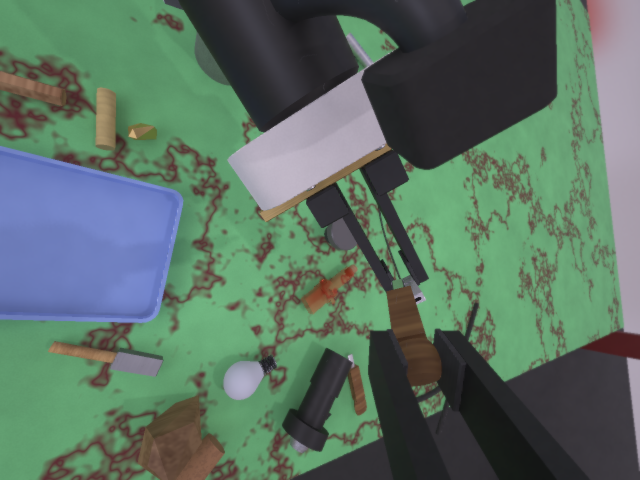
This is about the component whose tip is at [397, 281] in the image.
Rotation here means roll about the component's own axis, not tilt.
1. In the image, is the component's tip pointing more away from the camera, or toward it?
away

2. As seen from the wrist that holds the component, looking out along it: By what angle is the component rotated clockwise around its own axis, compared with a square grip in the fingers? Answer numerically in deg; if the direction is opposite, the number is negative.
-22

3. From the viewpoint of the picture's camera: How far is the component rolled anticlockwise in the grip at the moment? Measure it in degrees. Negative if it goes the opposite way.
22

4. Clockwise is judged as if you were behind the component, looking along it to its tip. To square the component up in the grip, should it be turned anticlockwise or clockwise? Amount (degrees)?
22° clockwise

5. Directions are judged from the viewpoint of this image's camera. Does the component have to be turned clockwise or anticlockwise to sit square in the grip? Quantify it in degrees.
22° clockwise
